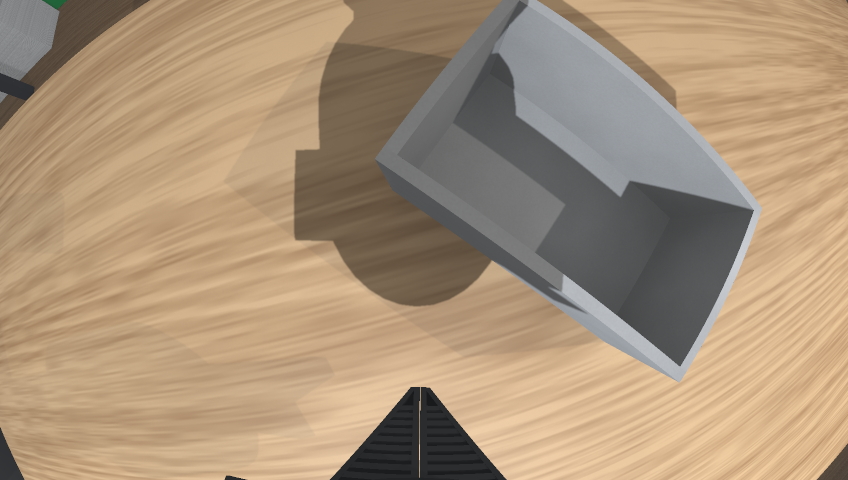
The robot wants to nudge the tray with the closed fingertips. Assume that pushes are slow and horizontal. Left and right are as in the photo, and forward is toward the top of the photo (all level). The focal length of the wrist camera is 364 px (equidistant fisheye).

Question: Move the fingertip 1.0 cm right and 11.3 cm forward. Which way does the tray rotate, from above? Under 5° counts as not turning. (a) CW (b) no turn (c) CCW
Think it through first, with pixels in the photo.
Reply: The push goes from [420, 395] to [450, 58].
In the photo, it goes mostly up.
The center of mass is at [574, 196]. Projected to the push's height, it's at [585, 193].
The push's line passes left of the center of mass.
Pushing up, left of the center of mass, turns it clockwise.
Answer: a

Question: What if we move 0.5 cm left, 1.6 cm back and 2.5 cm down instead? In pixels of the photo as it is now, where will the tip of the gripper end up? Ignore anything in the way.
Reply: [408, 405]

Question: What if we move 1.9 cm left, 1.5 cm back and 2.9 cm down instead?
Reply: [375, 399]

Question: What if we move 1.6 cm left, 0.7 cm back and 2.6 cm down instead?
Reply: [381, 384]

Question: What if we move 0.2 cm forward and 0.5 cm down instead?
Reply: [420, 384]
